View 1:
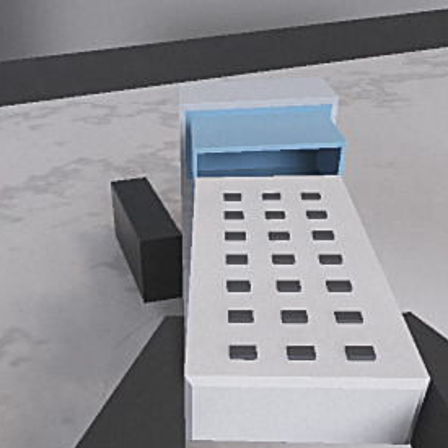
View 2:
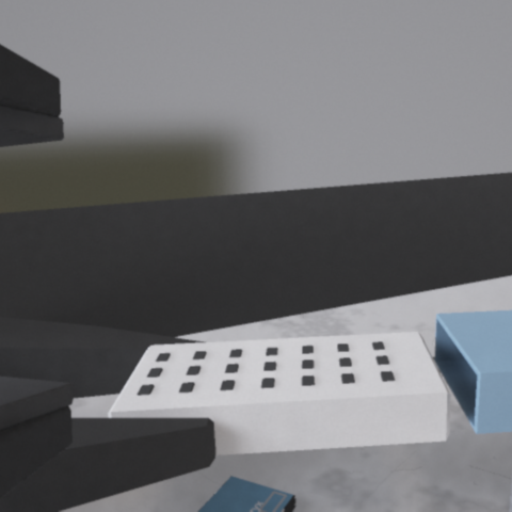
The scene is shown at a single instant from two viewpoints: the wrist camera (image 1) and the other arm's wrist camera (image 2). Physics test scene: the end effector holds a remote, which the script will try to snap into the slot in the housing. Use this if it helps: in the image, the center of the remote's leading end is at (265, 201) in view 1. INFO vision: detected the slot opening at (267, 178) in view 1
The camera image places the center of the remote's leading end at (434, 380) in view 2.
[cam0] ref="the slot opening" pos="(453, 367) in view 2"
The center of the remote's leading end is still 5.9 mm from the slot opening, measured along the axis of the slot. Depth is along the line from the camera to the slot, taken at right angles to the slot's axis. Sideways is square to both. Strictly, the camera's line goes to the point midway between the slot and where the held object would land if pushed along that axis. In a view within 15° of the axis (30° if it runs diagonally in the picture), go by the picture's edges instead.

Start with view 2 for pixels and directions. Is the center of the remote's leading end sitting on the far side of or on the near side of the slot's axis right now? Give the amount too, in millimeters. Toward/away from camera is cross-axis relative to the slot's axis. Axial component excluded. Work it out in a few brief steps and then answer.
View 2: leading end at (434, 380), slot at (453, 367)
View 1: leading end at (265, 201), slot at (267, 178)
Let g be the gap along the axis, d the offset away from view 2's camera, and s the offset downward in view 2
s ≈ 3.9 mm
In view 2 it looks 6.5 mm out along the axis: 0.96 g + 0.28 d = 6.5
In view 1 it looks -2.5 mm across the axis (right is positive): -0.99 d + 0.15 s = -2.5
Solving: g = 5.9 mm, d = 3.1 mm
Final answer: far side, 3.1 mm

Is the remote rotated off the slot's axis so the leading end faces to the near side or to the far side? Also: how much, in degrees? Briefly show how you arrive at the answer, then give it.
If it were straight, the remote would be seen about 76° from end-on
It's seen about 78° from end-on
Its back end leans 78 - 76 = 2° to the far side, so its leading end points to the near side
Final answer: near side, 2°

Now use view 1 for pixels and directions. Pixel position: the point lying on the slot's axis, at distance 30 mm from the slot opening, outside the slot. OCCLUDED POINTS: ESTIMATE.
(279, 217)

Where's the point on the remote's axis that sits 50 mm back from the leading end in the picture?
(278, 284)

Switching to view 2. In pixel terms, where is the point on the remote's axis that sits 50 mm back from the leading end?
(280, 389)

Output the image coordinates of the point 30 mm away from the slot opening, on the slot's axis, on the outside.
(361, 372)

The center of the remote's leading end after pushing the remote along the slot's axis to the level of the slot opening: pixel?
(452, 379)

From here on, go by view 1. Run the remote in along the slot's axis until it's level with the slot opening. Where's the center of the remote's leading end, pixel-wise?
(263, 193)
